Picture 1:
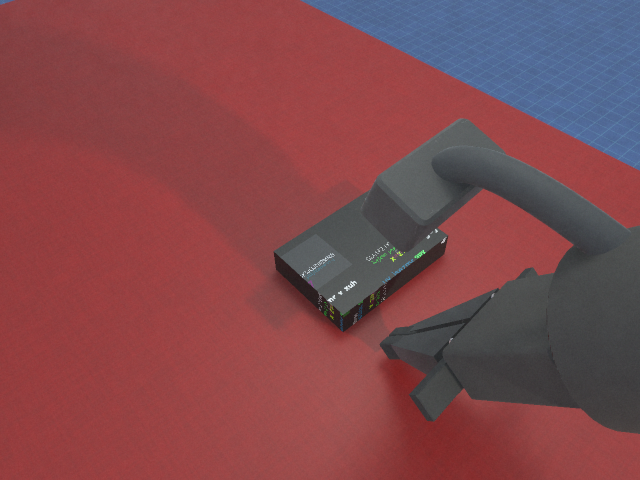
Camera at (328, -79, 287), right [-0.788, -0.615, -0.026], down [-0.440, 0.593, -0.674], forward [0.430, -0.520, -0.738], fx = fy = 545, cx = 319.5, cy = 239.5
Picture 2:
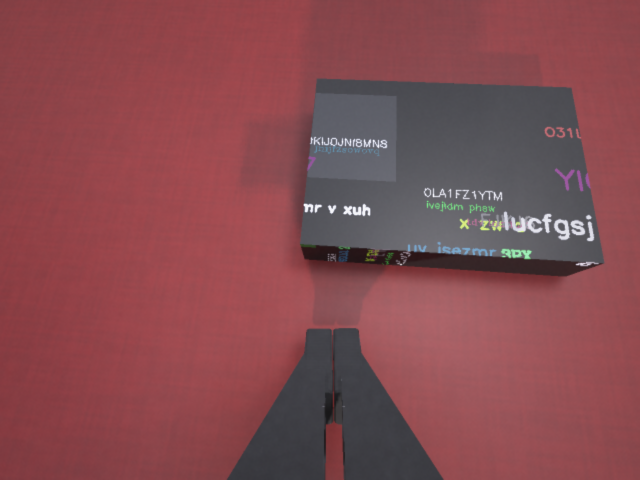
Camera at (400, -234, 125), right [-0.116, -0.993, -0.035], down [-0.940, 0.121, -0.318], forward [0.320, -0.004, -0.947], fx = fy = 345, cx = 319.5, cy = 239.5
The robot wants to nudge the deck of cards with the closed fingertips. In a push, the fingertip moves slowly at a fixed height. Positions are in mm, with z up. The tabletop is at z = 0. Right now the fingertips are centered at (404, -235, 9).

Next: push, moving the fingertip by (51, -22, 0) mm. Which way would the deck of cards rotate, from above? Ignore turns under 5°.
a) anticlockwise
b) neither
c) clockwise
c

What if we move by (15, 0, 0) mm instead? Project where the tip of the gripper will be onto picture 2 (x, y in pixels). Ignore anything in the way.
(327, 297)

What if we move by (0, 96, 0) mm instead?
(34, 379)
